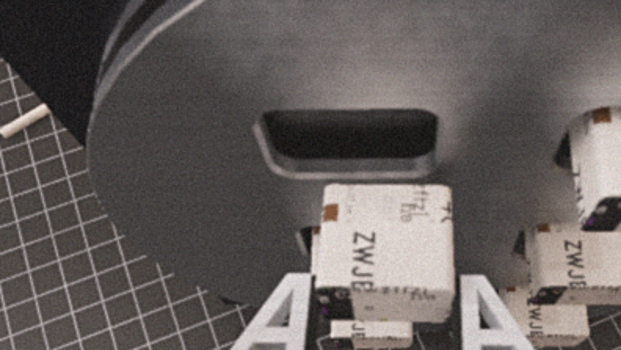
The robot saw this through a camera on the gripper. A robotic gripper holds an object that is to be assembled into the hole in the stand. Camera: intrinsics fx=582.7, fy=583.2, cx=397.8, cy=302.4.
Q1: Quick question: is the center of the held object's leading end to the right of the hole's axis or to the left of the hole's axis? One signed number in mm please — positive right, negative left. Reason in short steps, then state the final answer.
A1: Leading end at (388, 205), hole at (351, 147)
Gap along the axis ≈ 3.9 mm
Pushed straight in, it lands at (388, 189)
Its miss has a component of 36.6 px right
Scale that way ≈ 5.0 px/mm
Offset = 36.6 / 5.0 = 7.3 mm
=> +7.3

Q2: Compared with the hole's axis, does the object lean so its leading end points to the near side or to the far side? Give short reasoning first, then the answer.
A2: Leading end at (388, 205)
20 mm back along its center line: (385, 288)
If it were straight, that would be at (388, 295)
The difference has a component of 5.4 px to the near side
At about 1.7 px/mm, that's 5.4 / 1.7 = 3.2 mm
Its back end leans asin(3.2 / 20) = 9° that way, so its leading end points to the far side
=> Far side

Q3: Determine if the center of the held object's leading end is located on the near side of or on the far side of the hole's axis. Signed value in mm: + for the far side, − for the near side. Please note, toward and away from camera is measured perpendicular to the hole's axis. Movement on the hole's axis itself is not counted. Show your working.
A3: Leading end at (388, 205), hole at (351, 147)
Gap along the axis ≈ 3.9 mm
Pushed straight in, it lands at (388, 189)
Its miss has a component of 41.4 px to the far side
Scale that way ≈ 2.66 px/mm
Offset = 41.4 / 2.66 = 15.6 mm
=> +15.6

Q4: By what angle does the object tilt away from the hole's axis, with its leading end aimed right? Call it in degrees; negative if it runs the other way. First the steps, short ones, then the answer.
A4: Leading end at (388, 205)
20 mm back along its center line: (385, 288)
If it were straight, that would be at (388, 295)
The difference has a component of 3.2 px left
At about 5.06 px/mm, that's 3.2 / 5.06 = 0.6 mm
Its back end leans asin(0.6 / 20) = 2° that way, so its leading end points right
=> +2

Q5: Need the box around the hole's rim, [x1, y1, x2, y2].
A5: [252, 111, 441, 177]

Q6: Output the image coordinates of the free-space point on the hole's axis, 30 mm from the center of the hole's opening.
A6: (349, 298)

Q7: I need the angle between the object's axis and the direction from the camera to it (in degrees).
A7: 53°

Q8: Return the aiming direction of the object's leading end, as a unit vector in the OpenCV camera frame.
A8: [0.01, -0.89, 0.46]

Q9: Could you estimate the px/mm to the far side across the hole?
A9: 3.0
